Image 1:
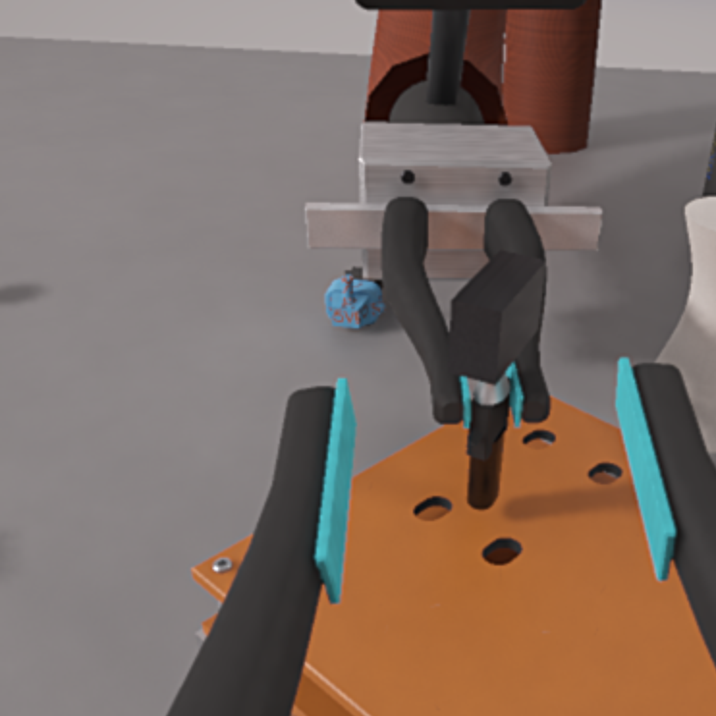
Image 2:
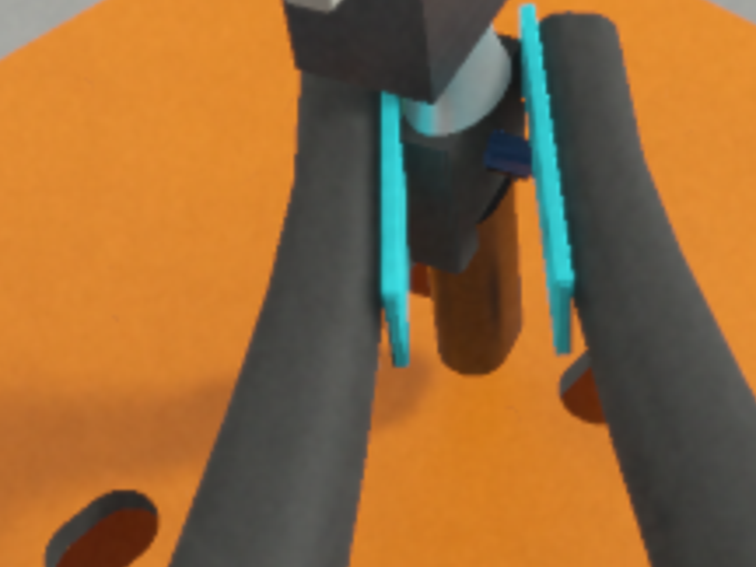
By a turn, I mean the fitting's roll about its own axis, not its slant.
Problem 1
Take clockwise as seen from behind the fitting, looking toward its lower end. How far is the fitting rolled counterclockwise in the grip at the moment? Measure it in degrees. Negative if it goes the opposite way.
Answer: -28
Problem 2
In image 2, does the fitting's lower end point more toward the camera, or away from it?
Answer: away
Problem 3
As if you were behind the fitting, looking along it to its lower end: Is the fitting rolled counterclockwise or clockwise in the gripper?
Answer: clockwise
